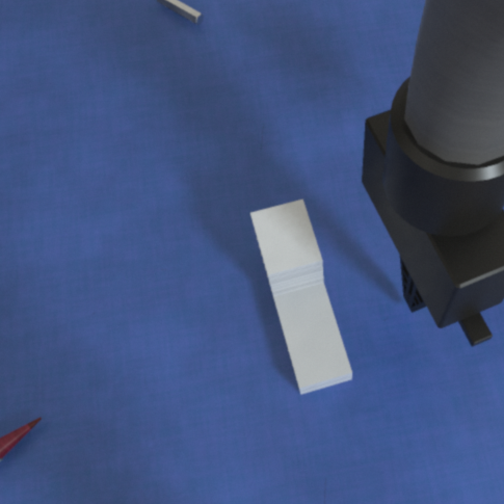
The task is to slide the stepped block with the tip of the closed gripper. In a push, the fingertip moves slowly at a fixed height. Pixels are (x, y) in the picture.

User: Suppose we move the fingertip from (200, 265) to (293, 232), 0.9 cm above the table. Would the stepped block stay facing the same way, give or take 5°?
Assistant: No.
